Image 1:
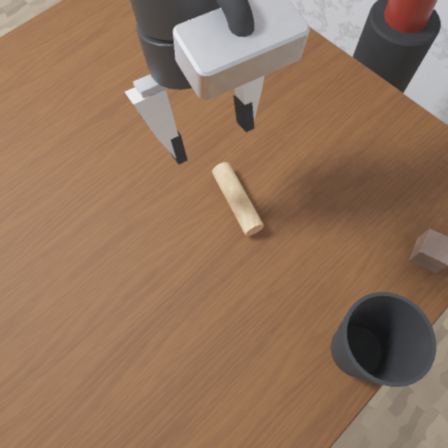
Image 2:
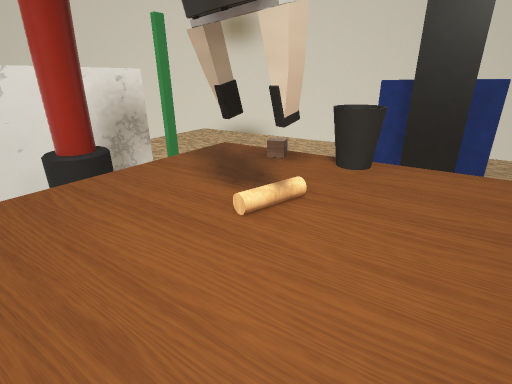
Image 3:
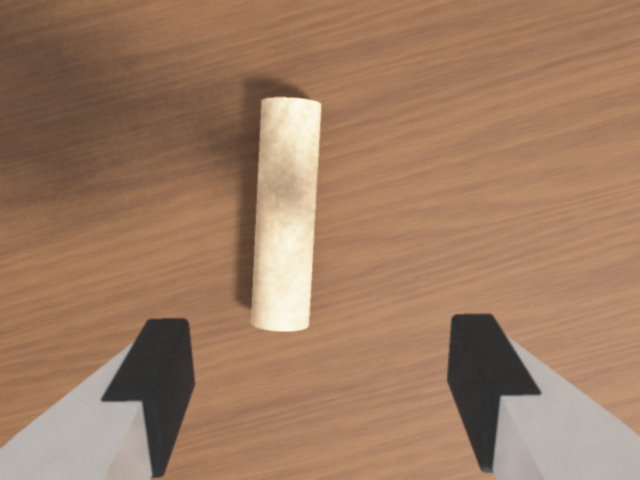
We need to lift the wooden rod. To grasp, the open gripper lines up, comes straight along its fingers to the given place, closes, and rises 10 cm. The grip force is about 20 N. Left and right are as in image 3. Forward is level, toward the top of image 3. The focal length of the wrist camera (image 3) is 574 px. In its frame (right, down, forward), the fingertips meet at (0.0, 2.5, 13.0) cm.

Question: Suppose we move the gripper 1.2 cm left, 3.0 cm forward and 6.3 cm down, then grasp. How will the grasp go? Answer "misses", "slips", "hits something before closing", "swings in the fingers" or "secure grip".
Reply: misses

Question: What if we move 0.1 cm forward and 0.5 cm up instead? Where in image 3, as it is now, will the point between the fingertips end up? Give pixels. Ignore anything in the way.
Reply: (320, 354)

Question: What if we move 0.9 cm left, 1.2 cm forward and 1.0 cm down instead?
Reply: (282, 291)

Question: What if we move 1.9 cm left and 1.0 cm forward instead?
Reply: (235, 305)

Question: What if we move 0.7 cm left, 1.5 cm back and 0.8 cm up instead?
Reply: (288, 427)

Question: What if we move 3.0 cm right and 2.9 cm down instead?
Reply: (426, 321)

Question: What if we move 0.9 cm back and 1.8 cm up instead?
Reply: (319, 421)

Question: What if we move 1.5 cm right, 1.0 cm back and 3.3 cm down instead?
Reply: (373, 351)
